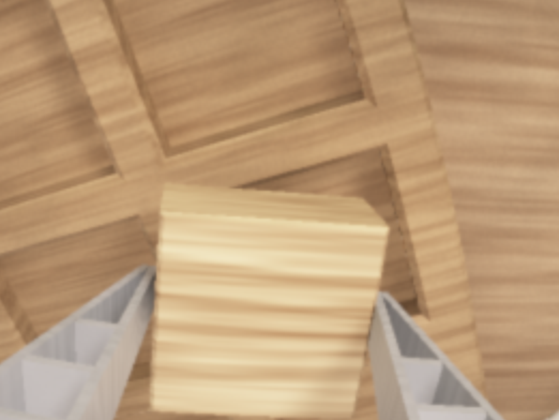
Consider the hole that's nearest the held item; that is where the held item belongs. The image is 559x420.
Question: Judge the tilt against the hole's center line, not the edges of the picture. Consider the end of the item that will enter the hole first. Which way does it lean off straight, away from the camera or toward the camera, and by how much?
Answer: Away from the camera, 9.9°
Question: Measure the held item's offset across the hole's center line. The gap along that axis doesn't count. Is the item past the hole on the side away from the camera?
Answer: No
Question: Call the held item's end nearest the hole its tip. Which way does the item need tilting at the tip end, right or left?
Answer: Right
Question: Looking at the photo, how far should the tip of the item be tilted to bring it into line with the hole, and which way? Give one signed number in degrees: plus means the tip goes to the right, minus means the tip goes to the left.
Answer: 7.8°
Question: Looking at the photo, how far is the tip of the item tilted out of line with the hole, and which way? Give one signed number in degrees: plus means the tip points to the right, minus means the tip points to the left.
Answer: -7.8°
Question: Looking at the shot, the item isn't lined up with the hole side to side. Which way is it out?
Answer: Left
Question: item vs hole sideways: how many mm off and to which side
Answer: 12.8 mm, left
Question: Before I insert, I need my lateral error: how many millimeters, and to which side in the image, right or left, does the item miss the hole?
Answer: 12.8 mm, left
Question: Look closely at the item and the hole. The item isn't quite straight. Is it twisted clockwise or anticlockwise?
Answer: clockwise
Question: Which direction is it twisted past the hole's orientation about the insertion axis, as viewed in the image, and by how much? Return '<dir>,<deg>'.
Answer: clockwise,24.3
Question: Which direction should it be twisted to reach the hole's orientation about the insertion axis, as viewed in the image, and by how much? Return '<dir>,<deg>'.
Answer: counterclockwise,24.3
